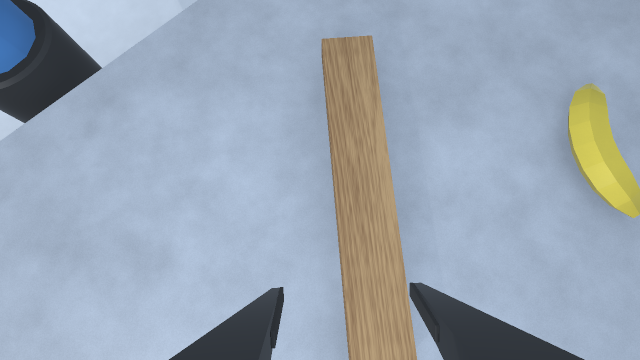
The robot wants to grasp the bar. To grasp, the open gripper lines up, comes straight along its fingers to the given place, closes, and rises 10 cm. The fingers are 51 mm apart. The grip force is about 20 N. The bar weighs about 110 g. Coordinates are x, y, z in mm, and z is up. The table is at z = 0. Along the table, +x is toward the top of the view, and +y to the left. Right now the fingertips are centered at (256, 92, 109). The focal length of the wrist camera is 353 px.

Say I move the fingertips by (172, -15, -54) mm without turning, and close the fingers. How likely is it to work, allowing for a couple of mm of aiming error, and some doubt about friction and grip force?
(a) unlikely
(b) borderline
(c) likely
a

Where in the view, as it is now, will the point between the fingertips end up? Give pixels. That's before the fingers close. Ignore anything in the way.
(357, 27)

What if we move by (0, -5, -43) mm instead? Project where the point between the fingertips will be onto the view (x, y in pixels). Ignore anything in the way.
(350, 289)

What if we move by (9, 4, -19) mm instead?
(334, 270)

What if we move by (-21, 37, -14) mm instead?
(258, 341)

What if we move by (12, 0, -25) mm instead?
(342, 264)
